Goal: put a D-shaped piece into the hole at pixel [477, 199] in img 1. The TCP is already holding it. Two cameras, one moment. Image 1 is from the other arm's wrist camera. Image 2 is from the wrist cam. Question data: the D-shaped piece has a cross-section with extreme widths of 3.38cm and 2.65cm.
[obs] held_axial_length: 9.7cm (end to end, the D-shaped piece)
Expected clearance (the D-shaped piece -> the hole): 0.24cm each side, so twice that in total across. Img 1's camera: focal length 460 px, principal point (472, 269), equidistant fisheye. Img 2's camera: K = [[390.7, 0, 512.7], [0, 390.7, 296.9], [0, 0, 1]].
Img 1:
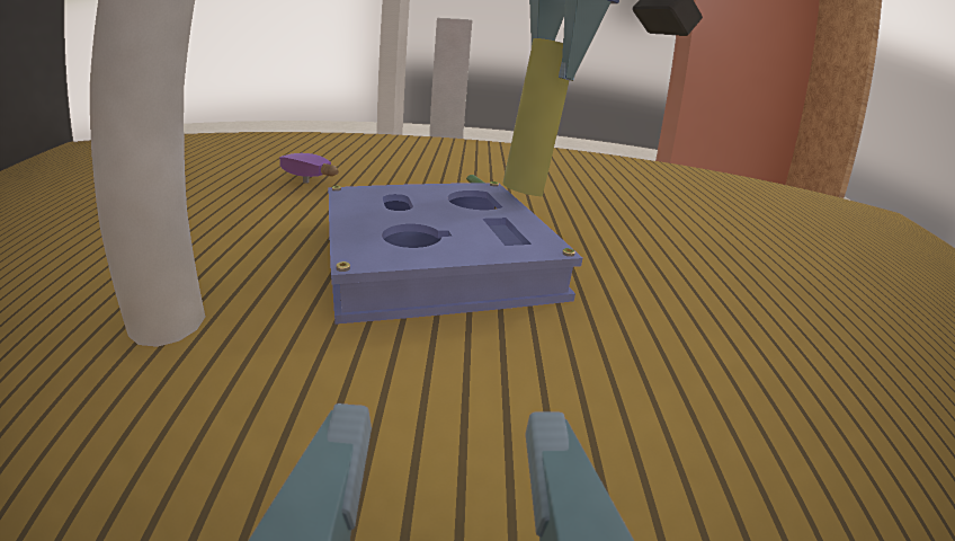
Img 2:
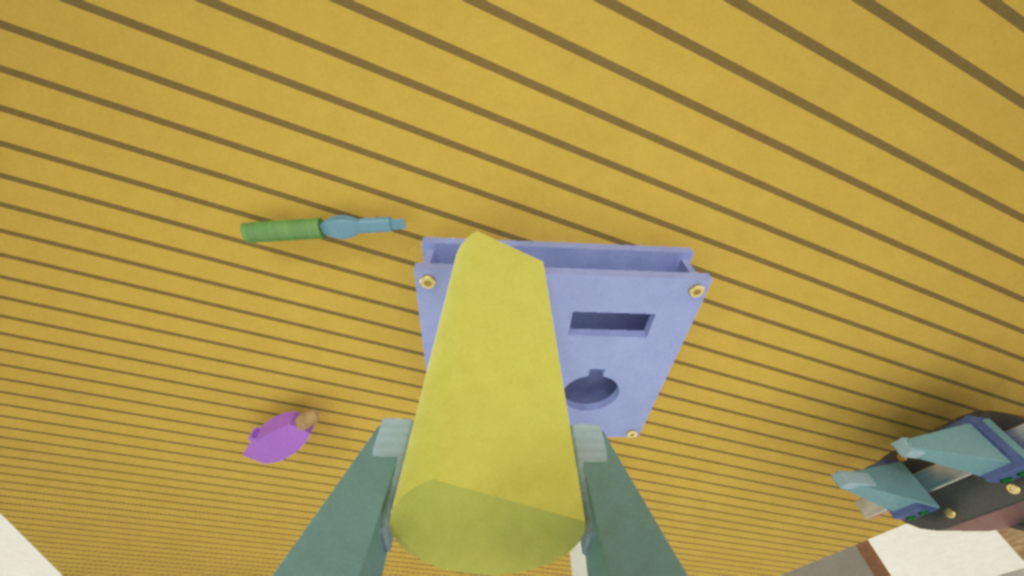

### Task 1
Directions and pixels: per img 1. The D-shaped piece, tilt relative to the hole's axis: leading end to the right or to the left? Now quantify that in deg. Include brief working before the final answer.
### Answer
Leading end at (527, 188)
50 mm back along its center line: (544, 115)
If it were straight, that would be at (536, 114)
The difference has a component of 8.1 px to the right
At about 1.57 px/mm, that's 8.1 / 1.57 = 5.2 mm
Its tail end leans asin(5.2 / 50) = 6° that way, so its leading end points to the left
=> 6° left
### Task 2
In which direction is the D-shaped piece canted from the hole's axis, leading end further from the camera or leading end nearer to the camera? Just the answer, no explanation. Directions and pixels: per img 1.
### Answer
Nearer
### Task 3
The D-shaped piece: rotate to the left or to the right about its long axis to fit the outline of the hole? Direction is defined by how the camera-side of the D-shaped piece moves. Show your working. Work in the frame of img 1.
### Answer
Across its leading end, its midline runs from (508, 184) to (546, 192)
Matched to the hole, that would run from (509, 186) to (545, 190)
So it's rolled about 24° to the left
=> Right
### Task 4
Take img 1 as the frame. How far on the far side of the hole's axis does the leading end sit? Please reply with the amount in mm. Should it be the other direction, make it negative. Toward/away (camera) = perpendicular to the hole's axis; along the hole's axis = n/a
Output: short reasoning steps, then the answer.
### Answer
Img 1: leading end at (527, 188), hole at (477, 199)
Img 2: leading end at (499, 267), hole at (499, 321)
Let g be the gap along the axis, d the offset away from img 1's camera, and s the offset to the right in img 1
s ≈ 31.7 mm
In img 1 it looks 10.4 mm out along the axis: 0.95 g + 0.32 d - 0.02 s = 10.4
In img 2 it looks -0.1 mm across the axis (right is positive): -0.91 d + 0.41 s = -0.1
Solving: g = 6.8 mm, d = 14.4 mm
=> +14.4
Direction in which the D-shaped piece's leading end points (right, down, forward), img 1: [-0.19, 0.90, 0.40]
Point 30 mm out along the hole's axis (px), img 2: (498, 373)
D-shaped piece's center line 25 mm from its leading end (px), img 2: (497, 303)
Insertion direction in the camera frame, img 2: [-0.02, -0.63, 0.77]
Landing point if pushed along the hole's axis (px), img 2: (499, 257)
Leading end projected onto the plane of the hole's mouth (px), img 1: (526, 198)
